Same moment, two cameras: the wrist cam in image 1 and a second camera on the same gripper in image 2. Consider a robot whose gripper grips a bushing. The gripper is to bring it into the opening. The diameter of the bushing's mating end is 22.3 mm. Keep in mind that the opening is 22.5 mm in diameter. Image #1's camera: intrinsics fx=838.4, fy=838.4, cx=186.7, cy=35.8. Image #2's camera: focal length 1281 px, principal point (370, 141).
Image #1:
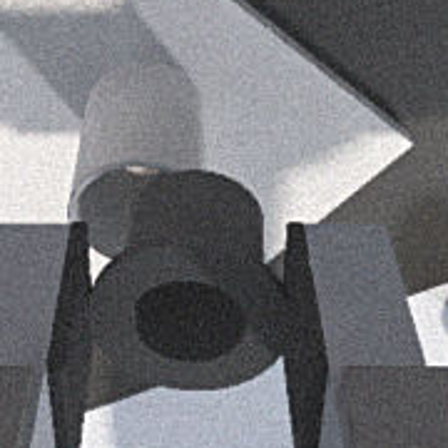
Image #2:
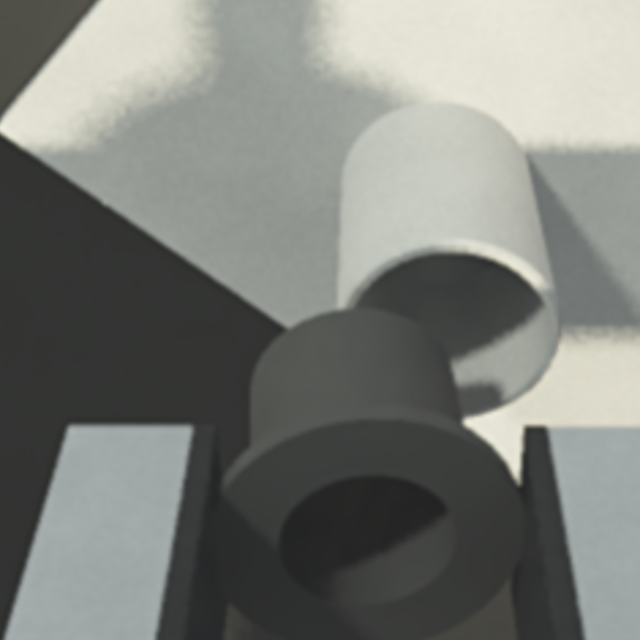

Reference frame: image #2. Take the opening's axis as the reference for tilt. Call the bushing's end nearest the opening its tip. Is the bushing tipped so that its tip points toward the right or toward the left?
Its tip points toward the left.
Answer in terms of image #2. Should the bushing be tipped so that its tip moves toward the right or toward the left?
Its tip should move toward the right.
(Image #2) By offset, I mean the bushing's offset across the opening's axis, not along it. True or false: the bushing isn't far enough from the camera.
False
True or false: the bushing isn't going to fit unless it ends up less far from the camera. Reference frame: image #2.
True
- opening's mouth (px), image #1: (137, 217)
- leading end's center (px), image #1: (198, 222)
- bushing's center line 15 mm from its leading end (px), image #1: (192, 288)
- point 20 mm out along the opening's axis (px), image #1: (131, 304)
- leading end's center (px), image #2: (353, 391)
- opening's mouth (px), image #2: (448, 335)
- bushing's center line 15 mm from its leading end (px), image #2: (362, 490)
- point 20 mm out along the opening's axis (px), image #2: (459, 462)
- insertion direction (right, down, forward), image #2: [0.00, -0.48, 0.88]
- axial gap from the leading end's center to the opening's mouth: 5.1 mm
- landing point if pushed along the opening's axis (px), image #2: (353, 361)
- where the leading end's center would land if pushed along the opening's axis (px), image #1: (197, 201)
